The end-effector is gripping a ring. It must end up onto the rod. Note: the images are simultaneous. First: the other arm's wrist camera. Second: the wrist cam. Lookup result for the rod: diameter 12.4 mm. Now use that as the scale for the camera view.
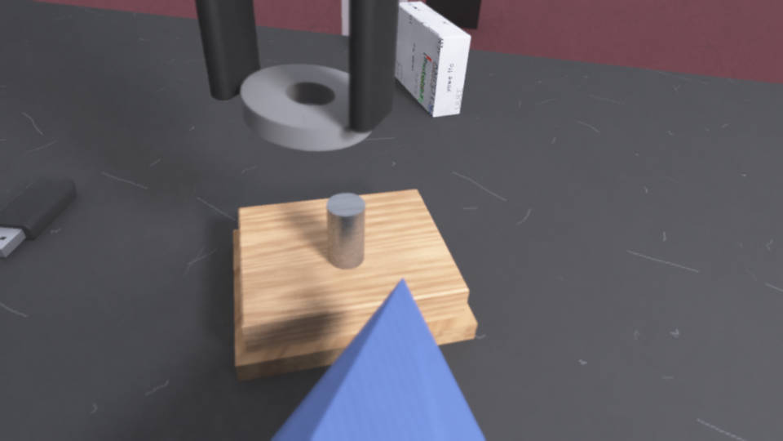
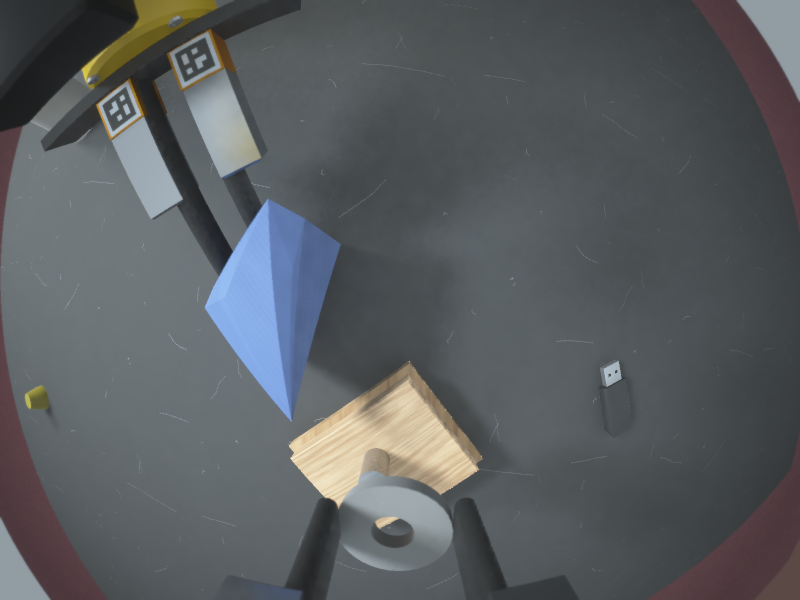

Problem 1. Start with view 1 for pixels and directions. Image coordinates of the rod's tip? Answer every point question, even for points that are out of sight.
[346, 204]
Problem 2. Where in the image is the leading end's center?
[309, 115]
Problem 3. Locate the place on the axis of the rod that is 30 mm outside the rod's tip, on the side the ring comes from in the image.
[345, 117]
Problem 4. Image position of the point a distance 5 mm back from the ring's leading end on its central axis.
[310, 98]
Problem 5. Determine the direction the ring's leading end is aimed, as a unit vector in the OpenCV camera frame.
[-0.15, 0.75, 0.65]
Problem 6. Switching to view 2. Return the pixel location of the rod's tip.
[373, 483]
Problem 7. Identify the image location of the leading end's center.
[395, 520]
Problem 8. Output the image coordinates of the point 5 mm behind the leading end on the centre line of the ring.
[393, 530]
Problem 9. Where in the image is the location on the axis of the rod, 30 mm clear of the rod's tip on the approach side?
[366, 528]
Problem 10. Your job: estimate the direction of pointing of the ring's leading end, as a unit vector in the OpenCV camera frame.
[0.12, 0.03, 0.99]
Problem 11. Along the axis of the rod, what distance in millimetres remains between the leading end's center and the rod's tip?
30.3 mm
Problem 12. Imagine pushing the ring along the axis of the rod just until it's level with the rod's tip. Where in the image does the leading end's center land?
[396, 476]
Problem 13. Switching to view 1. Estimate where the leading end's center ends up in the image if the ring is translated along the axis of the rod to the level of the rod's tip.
[314, 202]
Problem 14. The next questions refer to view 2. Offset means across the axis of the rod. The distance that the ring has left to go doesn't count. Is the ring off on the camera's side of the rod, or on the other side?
the camera's side
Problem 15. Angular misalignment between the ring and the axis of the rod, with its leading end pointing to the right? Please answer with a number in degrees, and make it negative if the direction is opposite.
6
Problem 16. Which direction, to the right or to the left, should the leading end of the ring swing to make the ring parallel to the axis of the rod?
Left
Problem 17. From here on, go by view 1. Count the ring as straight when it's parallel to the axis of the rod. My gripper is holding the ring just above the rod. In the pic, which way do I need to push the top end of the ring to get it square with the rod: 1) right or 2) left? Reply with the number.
2
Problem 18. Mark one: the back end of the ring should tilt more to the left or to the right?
left
